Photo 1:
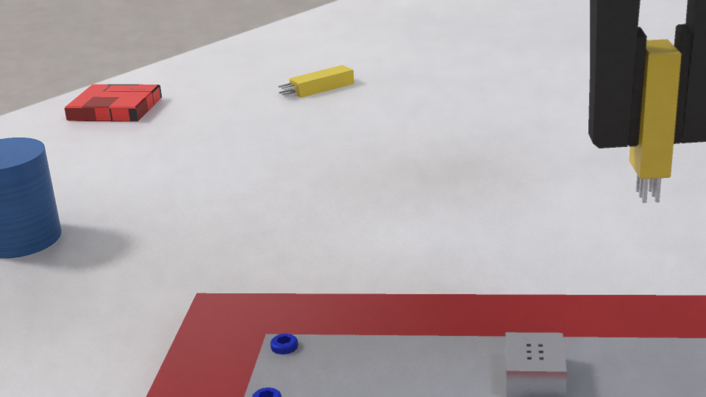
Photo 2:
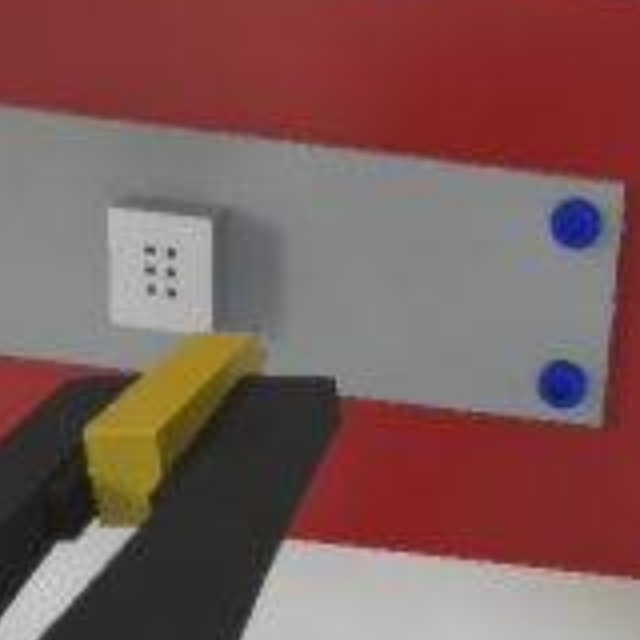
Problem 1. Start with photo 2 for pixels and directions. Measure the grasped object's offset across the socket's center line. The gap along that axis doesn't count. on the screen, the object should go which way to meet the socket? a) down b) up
a
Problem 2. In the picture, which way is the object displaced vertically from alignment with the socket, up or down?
Up
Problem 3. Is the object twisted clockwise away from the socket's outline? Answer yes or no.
No
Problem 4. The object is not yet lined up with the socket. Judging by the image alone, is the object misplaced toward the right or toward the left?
Toward the right
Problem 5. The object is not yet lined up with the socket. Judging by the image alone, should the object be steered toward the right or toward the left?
Toward the left
